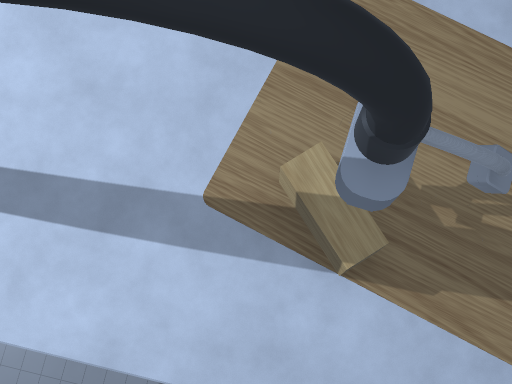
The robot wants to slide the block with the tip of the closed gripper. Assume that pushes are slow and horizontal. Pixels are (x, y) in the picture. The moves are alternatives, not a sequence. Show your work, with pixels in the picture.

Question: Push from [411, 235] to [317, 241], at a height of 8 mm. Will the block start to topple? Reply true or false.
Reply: Center of mass: [330, 210]
The push is 8 mm up, and the edge of the base is 28 mm past the center of mass.
Tipping takes table friction over about 3.5, and most tables have less.
Answer: false

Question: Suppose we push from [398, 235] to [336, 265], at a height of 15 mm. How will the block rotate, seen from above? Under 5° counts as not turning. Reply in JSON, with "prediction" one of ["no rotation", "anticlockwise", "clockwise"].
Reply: Center of mass: [330, 210]
Looking along the push, its line passes 51 mm left of the center of mass.
Pushing on the left turns it clockwise.
Answer: {"prediction": "clockwise"}

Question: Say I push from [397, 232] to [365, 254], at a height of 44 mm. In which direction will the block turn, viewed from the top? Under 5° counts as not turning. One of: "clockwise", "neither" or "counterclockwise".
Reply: Center of mass: [330, 210]
Looking along the push, its line passes 56 mm left of the center of mass.
Pushing on the left turns it clockwise.
Answer: clockwise
